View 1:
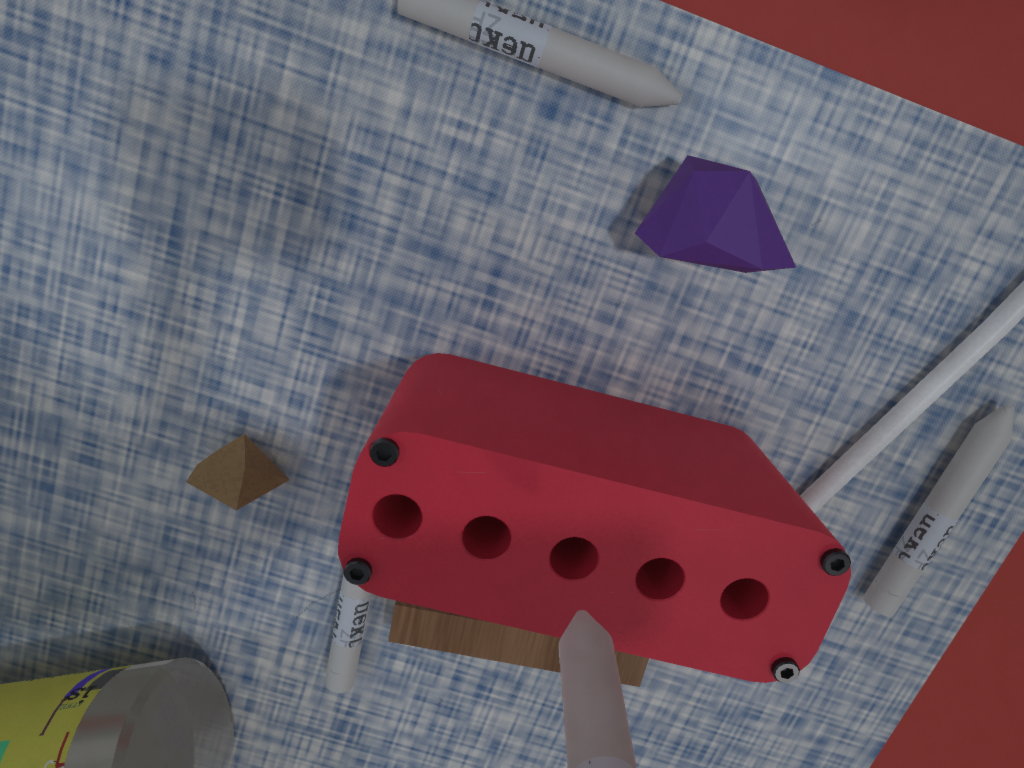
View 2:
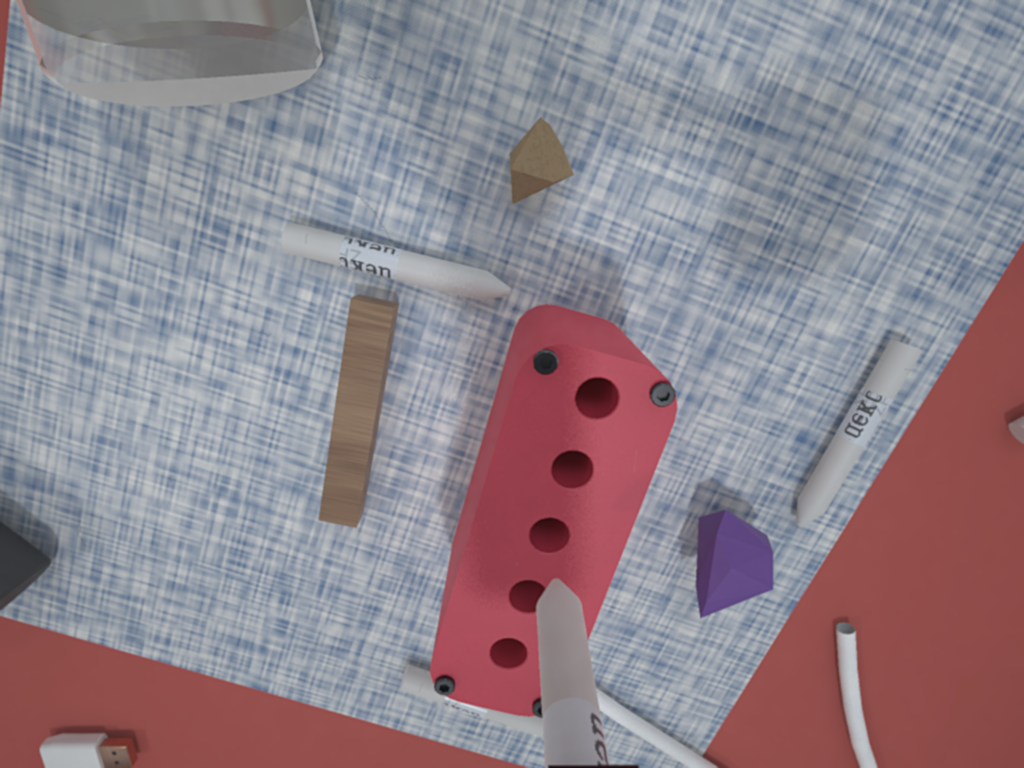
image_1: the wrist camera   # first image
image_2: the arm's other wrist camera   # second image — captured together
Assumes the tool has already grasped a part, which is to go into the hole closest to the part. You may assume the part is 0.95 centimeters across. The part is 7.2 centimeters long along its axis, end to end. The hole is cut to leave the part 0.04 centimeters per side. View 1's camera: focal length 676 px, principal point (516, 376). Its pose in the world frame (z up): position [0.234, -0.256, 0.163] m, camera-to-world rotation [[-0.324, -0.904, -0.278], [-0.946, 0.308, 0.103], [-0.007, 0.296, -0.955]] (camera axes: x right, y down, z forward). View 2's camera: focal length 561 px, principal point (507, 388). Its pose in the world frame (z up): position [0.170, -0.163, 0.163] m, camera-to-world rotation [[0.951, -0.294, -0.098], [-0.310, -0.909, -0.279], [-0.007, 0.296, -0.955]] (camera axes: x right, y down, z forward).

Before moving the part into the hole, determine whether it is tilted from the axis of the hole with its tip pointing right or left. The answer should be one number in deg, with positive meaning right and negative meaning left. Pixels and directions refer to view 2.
0

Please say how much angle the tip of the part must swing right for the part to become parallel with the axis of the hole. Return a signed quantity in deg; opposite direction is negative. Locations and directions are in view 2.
0

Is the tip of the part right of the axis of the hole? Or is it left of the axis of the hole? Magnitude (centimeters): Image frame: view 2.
right, 0.03 cm
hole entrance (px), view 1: (574, 559)
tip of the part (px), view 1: (581, 615)
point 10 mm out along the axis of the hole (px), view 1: (577, 587)
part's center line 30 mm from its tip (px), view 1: (599, 748)
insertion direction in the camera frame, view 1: [0.01, -0.30, 0.96]
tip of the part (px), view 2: (556, 583)
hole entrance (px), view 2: (549, 536)
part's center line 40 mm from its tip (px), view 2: (574, 744)
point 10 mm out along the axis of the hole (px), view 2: (552, 559)
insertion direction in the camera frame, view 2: [0.01, -0.30, 0.96]
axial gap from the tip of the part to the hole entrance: 1.91 cm
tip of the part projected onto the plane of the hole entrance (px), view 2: (550, 536)
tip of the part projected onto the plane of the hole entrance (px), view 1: (574, 558)

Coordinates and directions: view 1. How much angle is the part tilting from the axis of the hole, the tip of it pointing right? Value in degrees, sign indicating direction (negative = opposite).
0

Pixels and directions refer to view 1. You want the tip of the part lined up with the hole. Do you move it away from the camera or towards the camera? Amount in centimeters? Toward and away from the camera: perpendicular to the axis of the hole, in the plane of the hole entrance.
away, 0.03 cm
